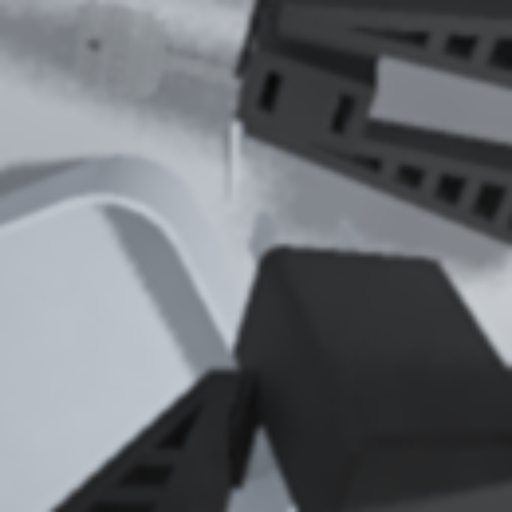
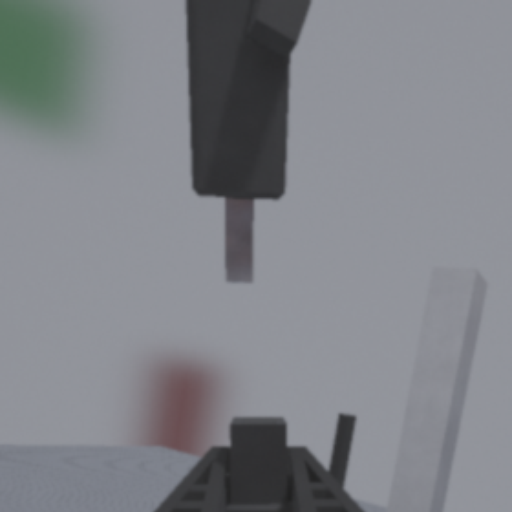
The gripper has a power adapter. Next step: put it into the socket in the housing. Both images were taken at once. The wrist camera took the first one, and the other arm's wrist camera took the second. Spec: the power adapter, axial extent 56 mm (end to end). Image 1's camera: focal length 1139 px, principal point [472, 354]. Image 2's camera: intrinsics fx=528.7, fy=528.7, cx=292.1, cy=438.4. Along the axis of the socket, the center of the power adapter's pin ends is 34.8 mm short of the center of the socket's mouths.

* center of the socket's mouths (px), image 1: [305, 104]
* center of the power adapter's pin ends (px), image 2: [239, 278]
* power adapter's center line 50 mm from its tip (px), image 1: [420, 465]
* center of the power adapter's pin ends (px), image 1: [298, 232]
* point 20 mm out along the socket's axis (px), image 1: [300, 158]
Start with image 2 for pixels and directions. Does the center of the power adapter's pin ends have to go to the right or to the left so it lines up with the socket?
right
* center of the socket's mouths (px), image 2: [258, 420]
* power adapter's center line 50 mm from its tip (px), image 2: [240, 22]
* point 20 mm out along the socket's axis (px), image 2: [258, 340]
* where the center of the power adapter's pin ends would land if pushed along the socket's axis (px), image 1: [306, 129]
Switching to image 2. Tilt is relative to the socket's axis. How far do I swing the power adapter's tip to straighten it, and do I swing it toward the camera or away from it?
19°, toward the camera
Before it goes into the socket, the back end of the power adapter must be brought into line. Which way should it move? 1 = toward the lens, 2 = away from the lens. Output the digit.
2
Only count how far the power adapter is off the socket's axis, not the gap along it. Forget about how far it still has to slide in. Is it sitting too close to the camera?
Yes
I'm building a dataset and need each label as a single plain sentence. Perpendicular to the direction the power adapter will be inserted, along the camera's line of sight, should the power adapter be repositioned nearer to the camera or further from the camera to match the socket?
It should be repositioned further from the camera.
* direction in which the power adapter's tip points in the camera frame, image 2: [-0.05, 0.90, 0.44]
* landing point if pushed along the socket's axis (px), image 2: [241, 420]
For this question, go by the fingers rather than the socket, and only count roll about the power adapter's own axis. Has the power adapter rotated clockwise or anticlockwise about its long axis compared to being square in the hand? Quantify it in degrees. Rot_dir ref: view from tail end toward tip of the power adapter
clockwise, 19°
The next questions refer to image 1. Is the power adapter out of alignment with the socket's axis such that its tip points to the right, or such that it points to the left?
left
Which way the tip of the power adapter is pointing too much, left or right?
It points too much to the left.
